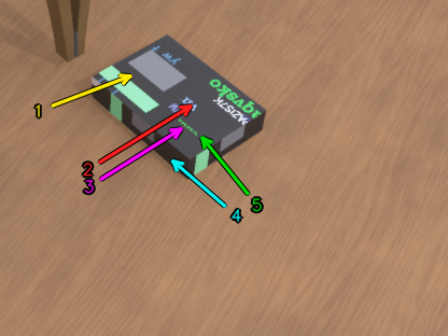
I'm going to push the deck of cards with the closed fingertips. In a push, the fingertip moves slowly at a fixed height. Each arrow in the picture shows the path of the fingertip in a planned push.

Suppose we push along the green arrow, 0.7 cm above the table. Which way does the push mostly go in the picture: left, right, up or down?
up

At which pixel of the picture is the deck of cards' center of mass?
(176, 103)

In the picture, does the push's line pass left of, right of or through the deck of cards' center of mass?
Through it

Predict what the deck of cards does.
It slides along with almost no turn.
